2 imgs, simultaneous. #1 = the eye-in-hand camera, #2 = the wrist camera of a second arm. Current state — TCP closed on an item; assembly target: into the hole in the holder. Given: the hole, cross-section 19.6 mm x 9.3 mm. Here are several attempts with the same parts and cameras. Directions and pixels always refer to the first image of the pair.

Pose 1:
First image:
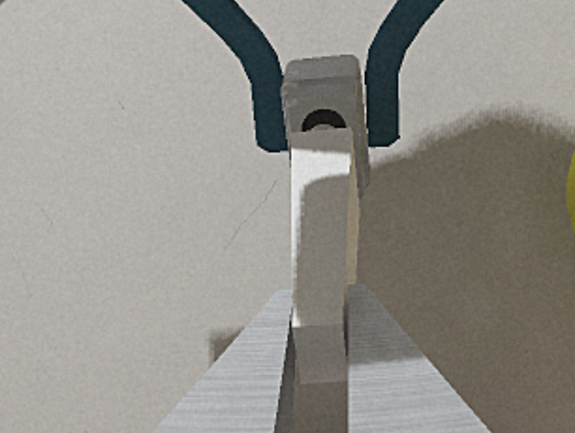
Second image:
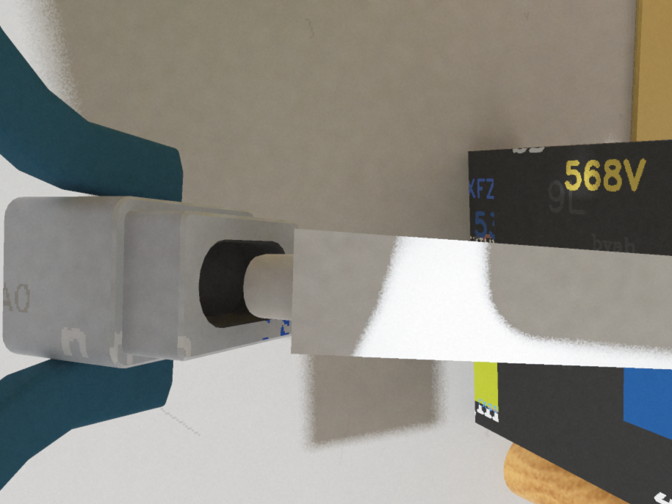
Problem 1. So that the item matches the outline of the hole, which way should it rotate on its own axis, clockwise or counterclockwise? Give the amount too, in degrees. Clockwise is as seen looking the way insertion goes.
0°
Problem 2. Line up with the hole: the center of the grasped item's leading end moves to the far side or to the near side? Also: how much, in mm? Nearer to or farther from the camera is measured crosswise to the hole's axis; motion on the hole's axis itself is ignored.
0.0 mm
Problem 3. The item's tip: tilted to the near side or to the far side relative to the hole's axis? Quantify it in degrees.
0°
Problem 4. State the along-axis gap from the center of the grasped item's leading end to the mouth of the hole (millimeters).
4.3 mm

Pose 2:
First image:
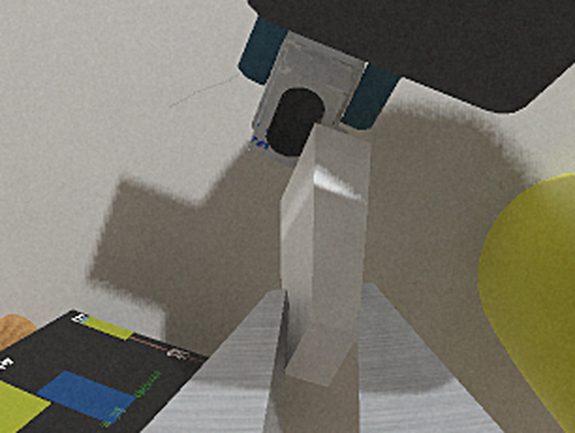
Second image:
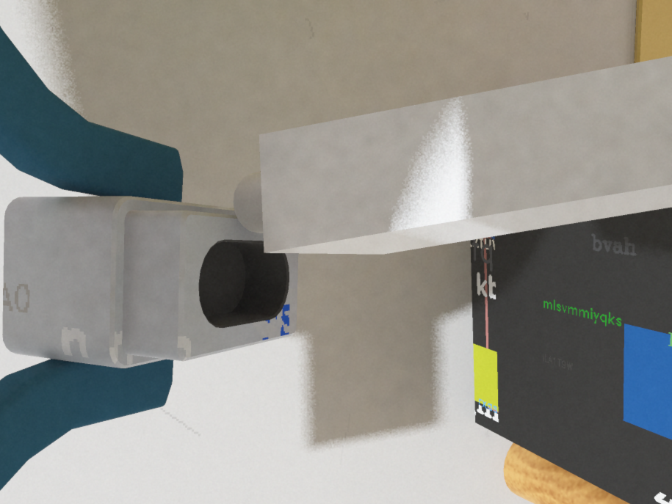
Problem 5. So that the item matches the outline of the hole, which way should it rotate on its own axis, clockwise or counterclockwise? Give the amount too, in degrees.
counterclockwise, 1°
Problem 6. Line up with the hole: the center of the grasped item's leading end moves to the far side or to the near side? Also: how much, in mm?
near side, 4.0 mm
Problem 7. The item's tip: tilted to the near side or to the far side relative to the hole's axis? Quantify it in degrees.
far side, 18°
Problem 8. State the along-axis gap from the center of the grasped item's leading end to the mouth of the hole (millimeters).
2.8 mm

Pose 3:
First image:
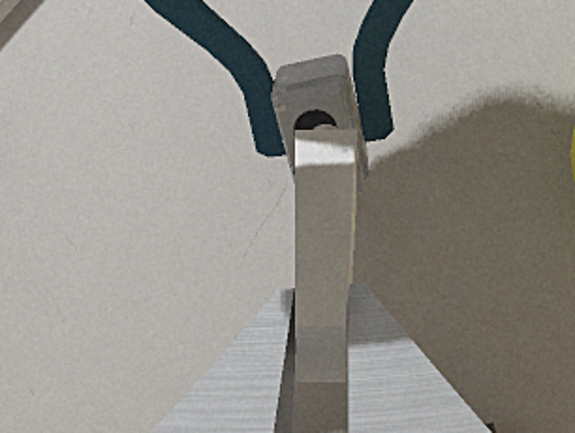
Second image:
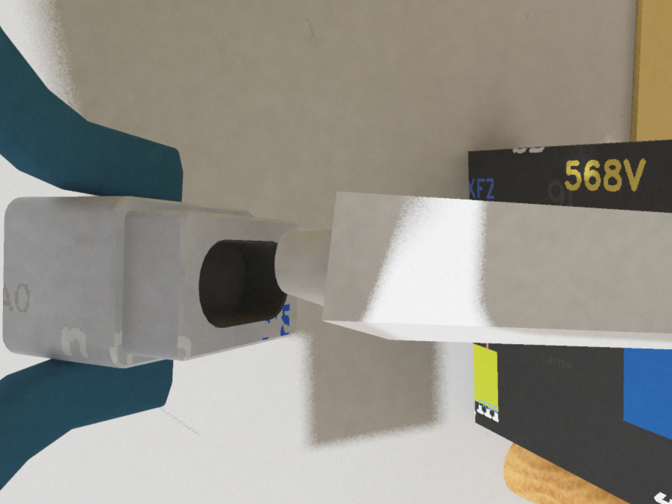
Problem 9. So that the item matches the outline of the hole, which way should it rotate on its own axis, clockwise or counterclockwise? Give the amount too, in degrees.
counterclockwise, 12°
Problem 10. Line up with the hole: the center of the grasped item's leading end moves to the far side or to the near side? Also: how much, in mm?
far side, 1.9 mm
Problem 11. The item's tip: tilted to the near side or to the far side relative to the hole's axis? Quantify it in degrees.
0°
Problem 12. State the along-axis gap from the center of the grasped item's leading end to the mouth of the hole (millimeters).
8.6 mm

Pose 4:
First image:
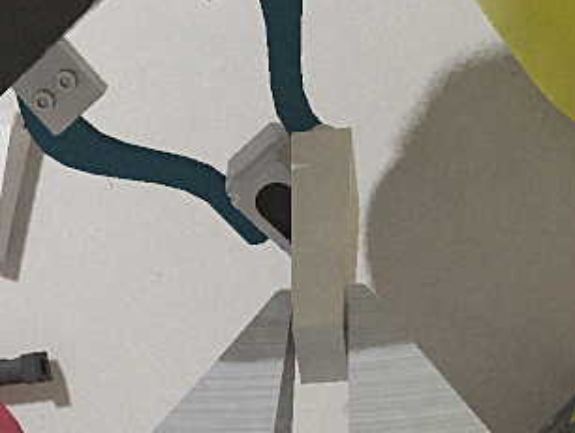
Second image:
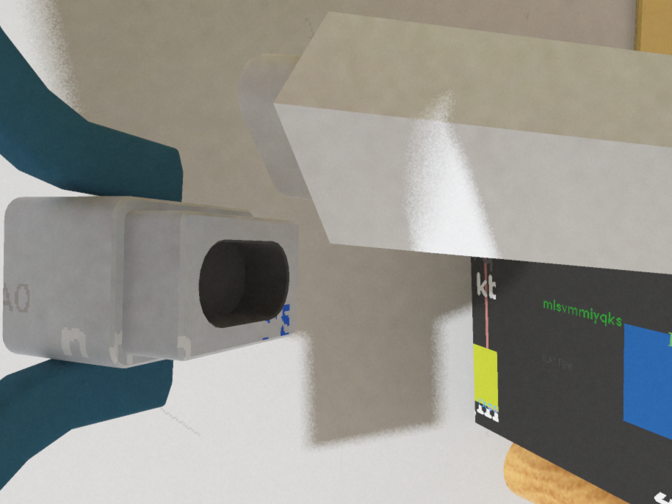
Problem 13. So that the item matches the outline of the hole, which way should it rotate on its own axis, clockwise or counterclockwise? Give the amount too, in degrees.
counterclockwise, 36°
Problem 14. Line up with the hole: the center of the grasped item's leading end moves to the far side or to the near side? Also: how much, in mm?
far side, 14.9 mm
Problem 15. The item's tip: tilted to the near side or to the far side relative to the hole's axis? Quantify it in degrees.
near side, 4°
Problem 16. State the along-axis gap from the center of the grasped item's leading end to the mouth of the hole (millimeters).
6.7 mm

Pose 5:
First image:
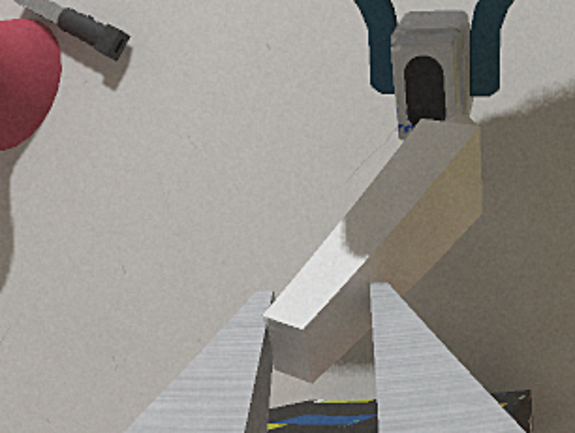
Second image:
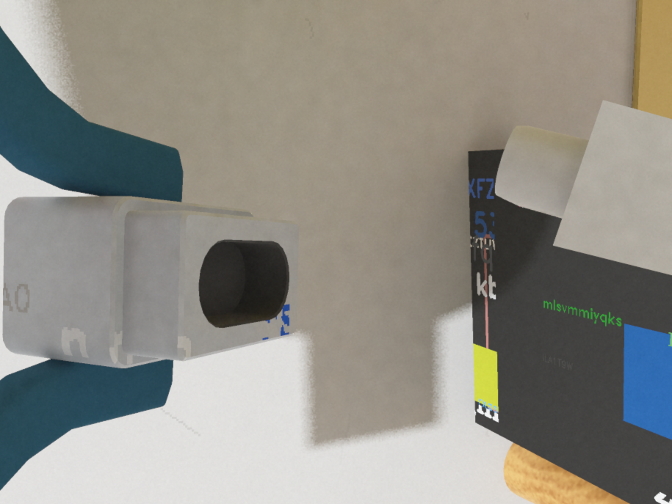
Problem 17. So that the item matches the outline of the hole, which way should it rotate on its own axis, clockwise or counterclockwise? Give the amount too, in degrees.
0°
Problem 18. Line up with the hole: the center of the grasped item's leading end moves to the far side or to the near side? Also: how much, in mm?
far side, 3.7 mm
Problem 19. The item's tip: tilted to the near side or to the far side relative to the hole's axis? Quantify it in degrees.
near side, 6°
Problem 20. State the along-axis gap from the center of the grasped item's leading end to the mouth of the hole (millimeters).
29.8 mm

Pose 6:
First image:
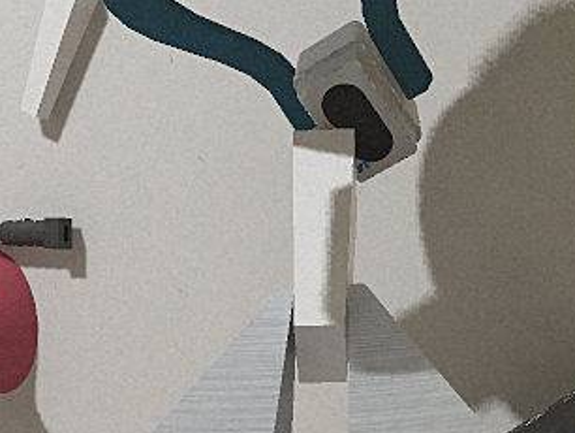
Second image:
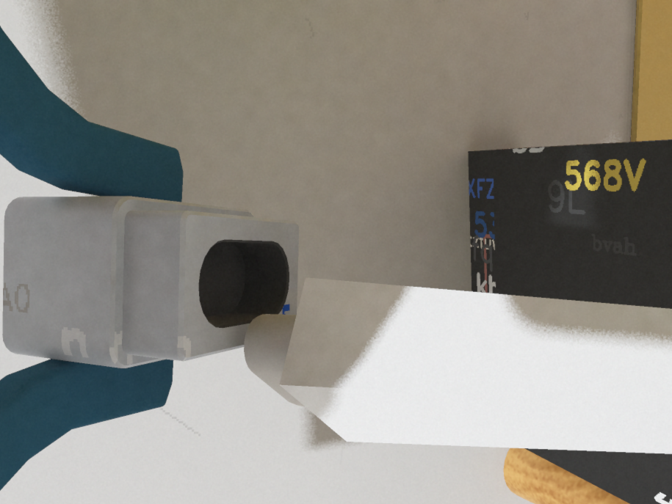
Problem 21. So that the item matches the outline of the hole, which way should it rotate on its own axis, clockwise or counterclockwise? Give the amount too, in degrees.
counterclockwise, 31°
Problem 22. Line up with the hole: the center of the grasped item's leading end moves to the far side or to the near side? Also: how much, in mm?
near side, 7.6 mm
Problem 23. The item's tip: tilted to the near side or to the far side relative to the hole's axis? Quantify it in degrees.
far side, 2°
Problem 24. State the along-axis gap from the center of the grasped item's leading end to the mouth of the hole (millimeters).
2.7 mm
